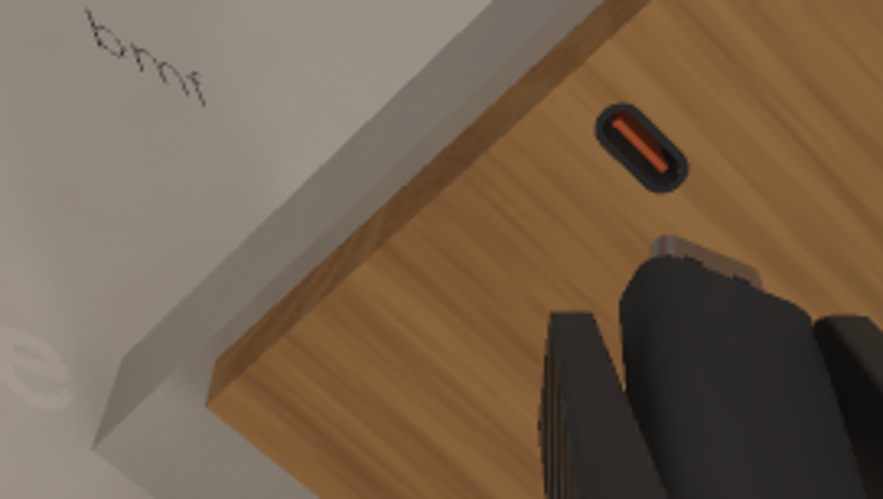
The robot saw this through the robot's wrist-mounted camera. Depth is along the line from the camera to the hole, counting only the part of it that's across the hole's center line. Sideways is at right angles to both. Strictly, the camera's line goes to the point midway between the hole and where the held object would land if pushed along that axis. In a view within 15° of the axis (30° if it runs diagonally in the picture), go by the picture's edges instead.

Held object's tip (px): x=704, y=263
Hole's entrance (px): x=641, y=149
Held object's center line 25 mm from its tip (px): x=746, y=474
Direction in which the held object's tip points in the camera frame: [0.15, -0.51, 0.85]
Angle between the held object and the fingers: 9°
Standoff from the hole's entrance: 28 mm
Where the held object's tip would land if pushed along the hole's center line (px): x=646, y=120

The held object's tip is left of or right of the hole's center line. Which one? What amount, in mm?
Right, 1 mm

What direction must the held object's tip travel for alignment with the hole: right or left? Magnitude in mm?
Left, 1 mm

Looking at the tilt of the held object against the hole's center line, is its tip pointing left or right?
Right

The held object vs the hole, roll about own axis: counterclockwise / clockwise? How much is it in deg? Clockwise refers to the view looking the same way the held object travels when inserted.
Counterclockwise, 23°

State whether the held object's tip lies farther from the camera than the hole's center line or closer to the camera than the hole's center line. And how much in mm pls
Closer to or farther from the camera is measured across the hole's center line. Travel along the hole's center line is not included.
Closer, 2 mm

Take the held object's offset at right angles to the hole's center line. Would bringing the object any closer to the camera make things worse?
Yes

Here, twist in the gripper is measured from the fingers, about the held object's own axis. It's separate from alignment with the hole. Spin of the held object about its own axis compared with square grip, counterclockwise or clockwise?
Clockwise
